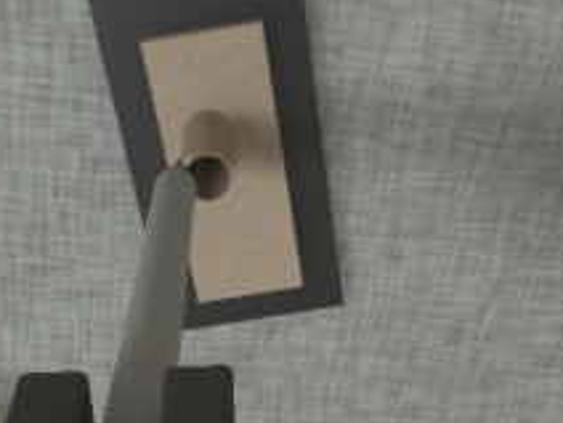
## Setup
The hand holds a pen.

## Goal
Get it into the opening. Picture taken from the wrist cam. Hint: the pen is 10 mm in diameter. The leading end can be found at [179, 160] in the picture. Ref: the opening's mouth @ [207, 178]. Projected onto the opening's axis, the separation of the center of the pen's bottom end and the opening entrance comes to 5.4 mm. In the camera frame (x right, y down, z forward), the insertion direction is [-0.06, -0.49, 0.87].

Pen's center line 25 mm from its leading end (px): [174, 192]
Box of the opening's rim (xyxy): [183, 156, 231, 200]
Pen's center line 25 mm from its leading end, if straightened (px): [176, 197]
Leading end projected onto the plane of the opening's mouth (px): [180, 153]
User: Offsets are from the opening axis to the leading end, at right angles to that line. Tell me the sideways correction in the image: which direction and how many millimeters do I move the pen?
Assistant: Right, 8 mm
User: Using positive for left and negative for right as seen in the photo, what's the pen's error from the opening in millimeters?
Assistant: +8 mm
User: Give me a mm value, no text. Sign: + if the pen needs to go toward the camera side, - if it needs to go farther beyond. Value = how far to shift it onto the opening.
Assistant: -7
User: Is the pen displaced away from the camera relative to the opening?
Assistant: No
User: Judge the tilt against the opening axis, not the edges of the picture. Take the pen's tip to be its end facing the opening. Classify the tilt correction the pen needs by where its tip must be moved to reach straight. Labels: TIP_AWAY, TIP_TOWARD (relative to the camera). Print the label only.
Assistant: TIP_TOWARD
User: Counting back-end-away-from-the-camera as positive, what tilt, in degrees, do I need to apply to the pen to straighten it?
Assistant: 3 degrees
